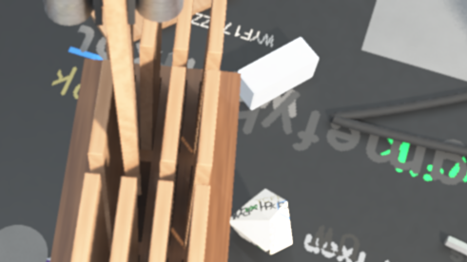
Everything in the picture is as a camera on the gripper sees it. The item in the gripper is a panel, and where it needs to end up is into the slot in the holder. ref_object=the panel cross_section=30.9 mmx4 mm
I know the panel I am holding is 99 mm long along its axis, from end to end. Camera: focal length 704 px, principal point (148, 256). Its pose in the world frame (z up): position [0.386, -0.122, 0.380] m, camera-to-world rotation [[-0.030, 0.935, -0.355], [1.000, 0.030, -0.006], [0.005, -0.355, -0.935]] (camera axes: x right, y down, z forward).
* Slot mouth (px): (139, 200)
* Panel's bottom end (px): (132, 151)
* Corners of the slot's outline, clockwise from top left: (137, 160), (151, 161), (141, 242), (126, 241)
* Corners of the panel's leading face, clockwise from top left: (123, 109), (136, 108), (141, 195), (127, 195)
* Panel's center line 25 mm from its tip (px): (127, 106)
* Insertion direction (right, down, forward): [-0.01, 0.35, 0.94]
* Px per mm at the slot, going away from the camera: 2.5
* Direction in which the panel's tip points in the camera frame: [0.03, 0.36, 0.93]
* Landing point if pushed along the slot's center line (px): (133, 197)
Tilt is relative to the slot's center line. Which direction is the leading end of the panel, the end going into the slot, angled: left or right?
right
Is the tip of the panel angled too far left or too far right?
Too far right
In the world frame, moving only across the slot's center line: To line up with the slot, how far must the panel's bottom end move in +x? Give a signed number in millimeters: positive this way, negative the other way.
1
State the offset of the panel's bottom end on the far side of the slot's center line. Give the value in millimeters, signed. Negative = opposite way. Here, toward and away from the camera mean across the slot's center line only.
1
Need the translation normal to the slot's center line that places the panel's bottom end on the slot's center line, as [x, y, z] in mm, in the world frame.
[1.0, 2.1, 0.0]
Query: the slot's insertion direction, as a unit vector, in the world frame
[0.00, 0.00, -1.00]
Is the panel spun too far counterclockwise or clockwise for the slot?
Counterclockwise
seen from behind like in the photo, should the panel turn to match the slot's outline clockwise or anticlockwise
clockwise
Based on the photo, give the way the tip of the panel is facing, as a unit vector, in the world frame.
[0.01, 0.03, -1.00]
